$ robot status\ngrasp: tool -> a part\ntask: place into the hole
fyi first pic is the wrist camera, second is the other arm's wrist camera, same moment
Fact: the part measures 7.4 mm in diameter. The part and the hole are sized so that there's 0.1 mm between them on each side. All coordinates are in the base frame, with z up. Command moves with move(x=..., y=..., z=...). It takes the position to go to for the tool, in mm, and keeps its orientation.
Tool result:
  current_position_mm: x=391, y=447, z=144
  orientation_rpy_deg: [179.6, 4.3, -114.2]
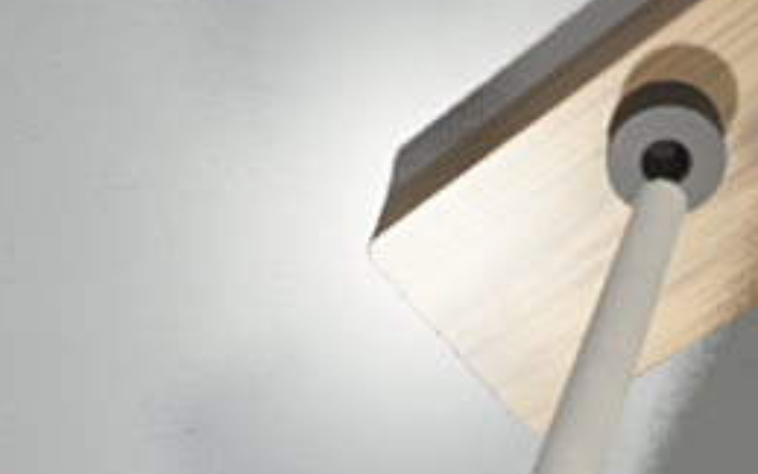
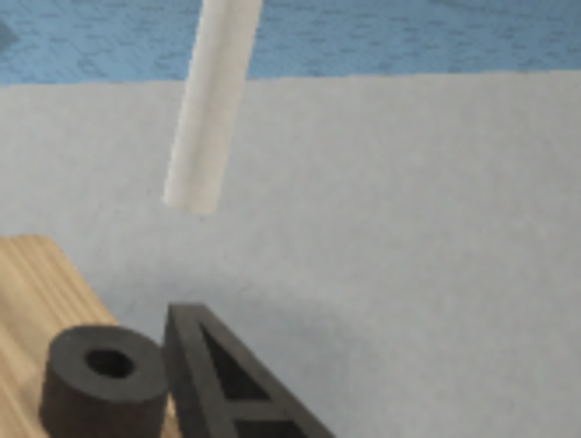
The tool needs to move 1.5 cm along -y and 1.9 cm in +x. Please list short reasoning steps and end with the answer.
Now at x=391, y=447, z=144
Move by x=19, y=-15, z=0
x: 391 + 19 = 410
y: 447 - 15 = 432
z: 144 + 0 = 144
So: move(x=410, y=432, z=144)

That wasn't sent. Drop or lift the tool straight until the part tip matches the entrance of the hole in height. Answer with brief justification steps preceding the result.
Now at x=391, y=447, z=144
Move by x=0, y=0, z=-29
x: 391 + 0 = 391
y: 447 + 0 = 447
z: 144 - 29 = 115
So: move(x=391, y=447, z=115)

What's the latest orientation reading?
[179.6, 4.3, -114.2]
